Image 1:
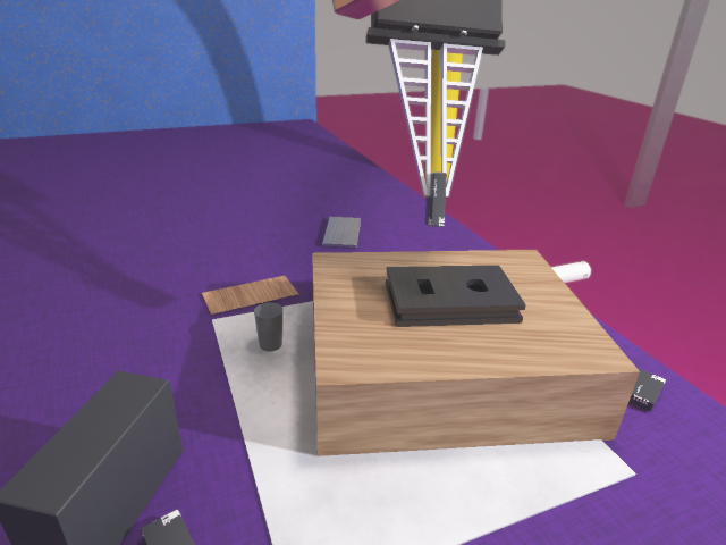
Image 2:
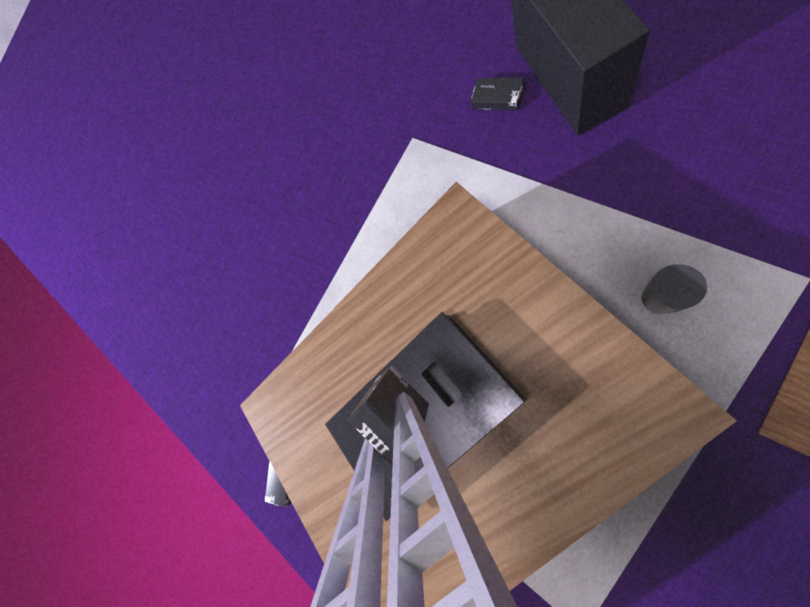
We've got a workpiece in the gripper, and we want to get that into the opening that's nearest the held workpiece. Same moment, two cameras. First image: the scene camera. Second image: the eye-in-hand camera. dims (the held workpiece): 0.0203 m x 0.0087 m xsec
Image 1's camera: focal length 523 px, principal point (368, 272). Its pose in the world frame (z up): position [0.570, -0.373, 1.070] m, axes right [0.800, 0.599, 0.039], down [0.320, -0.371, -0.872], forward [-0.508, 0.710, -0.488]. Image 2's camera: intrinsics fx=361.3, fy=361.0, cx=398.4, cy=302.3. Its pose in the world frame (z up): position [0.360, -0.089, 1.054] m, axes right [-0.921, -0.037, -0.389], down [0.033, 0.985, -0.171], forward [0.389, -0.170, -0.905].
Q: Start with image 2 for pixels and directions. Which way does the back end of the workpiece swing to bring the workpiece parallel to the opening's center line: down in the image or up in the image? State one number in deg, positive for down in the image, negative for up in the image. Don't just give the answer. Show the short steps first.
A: Tip at (402, 391)
30 mm back along its center line: (385, 427)
If it were straight, that would be at (364, 396)
The difference has a component of 33.3 px down in the image
At about 3.48 px/mm, that's 33.3 / 3.48 = 9.6 mm
Its back end leans asin(9.6 / 30) = 19° that way, so its tip points up in the image
So: -19
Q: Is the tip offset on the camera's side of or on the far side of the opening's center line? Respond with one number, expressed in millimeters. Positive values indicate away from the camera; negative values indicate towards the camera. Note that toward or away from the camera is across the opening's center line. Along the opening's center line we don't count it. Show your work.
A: Image 2: tip at (402, 391), opening at (441, 384)
Image 1: tip at (434, 225), opening at (425, 286)
Let g be the gap along the axis, d the offset away from image 2's camera, and s the offset downward in image 2
s ≈ 1.0 mm
In image 2 it looks 14.7 mm out along the axis: 0.28 g + 0.96 d - 0.01 s = 14.7
In image 1 it looks 42.1 mm out along the axis: 0.86 g - 0.16 d + 0.48 s = 42.1
Solving: g = 48.6 mm, d = 1.1 mm
So: +1.1
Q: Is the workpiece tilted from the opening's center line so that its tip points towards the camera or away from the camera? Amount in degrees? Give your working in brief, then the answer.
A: Tip at (402, 391)
30 mm back along its center line: (385, 427)
If it were straight, that would be at (364, 396)
The difference has a component of 14.6 px towards the camera
At about 2.99 px/mm, that's 14.6 / 2.99 = 4.9 mm
Its back end leans asin(4.9 / 30) = 9° that way, so its tip points away from the camera
So: away, 9°
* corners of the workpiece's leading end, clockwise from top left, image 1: (425, 224), (435, 225), (442, 226), (432, 226)
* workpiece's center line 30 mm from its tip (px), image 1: (436, 181)
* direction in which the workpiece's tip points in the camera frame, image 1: [-0.04, 0.99, 0.14]
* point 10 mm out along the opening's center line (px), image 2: (435, 384)
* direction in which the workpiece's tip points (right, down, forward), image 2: [0.17, -0.12, 0.98]
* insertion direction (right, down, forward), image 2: [0.39, 0.17, 0.91]
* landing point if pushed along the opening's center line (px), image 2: (439, 386)
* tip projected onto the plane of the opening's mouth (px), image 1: (427, 286)
